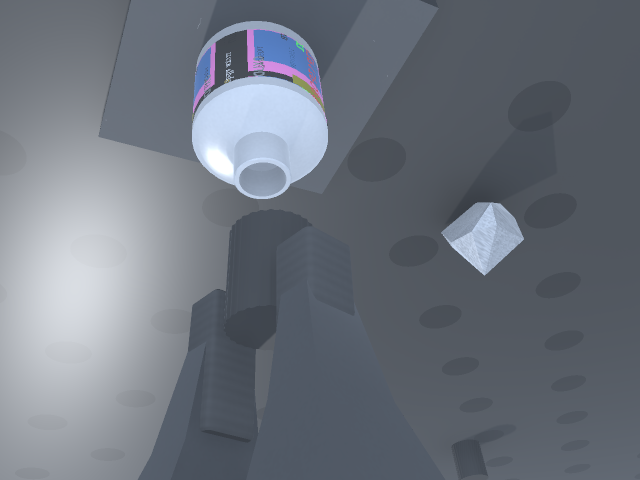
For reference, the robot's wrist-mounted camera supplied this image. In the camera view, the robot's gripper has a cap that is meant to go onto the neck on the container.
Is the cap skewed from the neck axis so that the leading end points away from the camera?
No
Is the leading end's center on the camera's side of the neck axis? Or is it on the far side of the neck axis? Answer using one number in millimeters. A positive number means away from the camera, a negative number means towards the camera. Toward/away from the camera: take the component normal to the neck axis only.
1.7
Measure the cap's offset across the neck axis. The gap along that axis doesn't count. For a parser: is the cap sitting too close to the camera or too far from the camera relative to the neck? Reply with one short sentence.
It is too far from the camera.
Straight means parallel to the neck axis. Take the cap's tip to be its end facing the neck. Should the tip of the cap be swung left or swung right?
It should be swung left.
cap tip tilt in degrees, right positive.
3
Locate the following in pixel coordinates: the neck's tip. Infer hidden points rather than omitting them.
[262, 179]
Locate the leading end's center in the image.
[273, 236]
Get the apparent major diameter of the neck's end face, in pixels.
58
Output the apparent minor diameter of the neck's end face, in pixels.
41
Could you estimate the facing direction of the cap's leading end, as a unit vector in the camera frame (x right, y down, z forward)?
[-0.04, -0.81, 0.59]
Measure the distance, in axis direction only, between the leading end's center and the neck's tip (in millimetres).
16.1
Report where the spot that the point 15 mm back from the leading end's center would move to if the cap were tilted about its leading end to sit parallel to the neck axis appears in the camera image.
[276, 292]
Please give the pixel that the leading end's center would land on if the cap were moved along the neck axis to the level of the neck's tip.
[270, 184]
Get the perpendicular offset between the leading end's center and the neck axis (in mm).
2.3
